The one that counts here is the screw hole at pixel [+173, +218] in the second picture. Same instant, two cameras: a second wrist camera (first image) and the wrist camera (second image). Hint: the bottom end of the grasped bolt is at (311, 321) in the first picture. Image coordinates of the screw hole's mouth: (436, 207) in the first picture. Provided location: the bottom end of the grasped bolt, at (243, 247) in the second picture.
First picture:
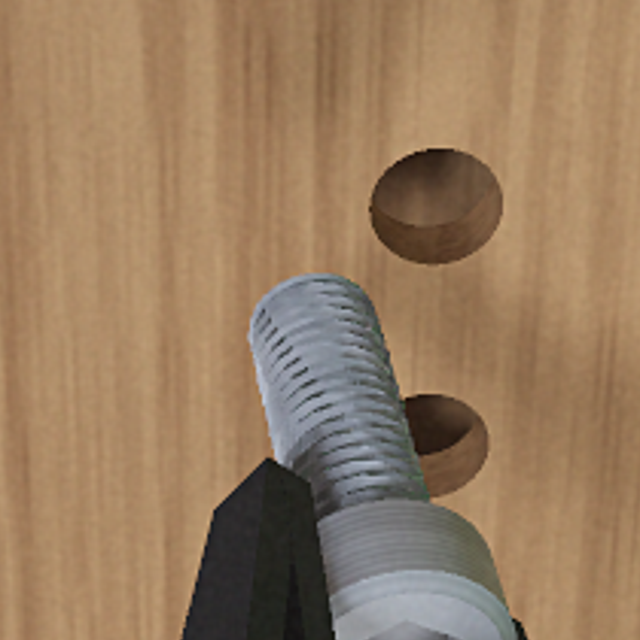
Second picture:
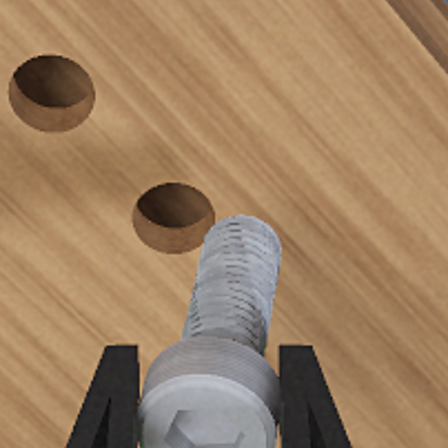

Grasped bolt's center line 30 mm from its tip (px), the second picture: (205, 433)
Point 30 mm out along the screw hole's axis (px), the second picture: (168, 387)
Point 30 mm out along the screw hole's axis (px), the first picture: (489, 468)
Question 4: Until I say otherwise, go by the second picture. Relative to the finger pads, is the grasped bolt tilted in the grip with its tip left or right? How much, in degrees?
Right, 7°
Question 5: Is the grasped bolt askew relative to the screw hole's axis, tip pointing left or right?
Right
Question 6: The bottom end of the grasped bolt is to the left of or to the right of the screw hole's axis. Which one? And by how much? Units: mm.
Right, 7.1 mm
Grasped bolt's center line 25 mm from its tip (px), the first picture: (383, 598)
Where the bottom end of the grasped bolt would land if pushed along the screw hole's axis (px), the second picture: (241, 173)
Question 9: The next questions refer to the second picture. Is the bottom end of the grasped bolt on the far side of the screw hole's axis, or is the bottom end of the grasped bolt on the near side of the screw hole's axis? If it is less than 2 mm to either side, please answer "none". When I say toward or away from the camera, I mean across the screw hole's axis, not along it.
Near side
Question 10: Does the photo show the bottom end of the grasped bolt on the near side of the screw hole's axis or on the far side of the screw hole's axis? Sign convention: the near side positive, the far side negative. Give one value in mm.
5.6
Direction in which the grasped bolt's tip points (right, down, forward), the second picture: [0.12, -0.60, 0.79]
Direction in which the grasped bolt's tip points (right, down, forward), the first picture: [-0.19, -0.55, 0.81]
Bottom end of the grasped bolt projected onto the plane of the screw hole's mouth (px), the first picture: (299, 205)
